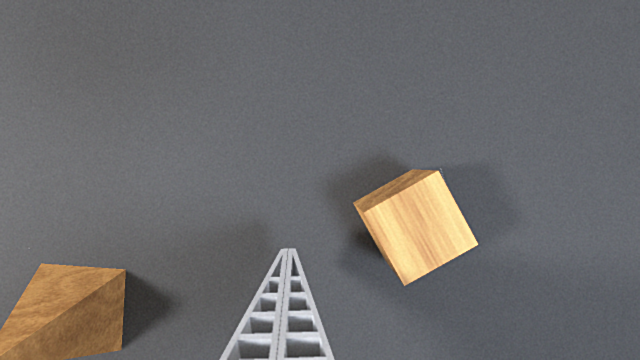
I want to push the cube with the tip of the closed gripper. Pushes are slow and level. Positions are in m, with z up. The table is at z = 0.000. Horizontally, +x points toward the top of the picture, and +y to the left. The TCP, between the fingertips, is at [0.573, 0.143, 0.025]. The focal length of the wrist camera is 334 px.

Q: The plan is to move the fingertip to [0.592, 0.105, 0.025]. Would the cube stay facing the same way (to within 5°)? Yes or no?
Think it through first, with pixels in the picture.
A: The push goes from [289, 266] to [384, 217].
In the picture, it goes mostly right.
The center of mass is at [408, 221]. Projected to the push's height, it's at [415, 225].
The push's line passes above the center of mass.
Pushing right, above the center of mass, turns it clockwise.
Answer: No

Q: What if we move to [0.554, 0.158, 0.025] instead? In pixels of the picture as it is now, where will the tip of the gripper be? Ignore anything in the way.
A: [253, 310]

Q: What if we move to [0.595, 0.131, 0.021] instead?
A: [318, 209]

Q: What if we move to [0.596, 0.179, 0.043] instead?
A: [180, 216]

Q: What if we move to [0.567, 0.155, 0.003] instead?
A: [267, 262]

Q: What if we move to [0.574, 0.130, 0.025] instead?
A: [321, 263]
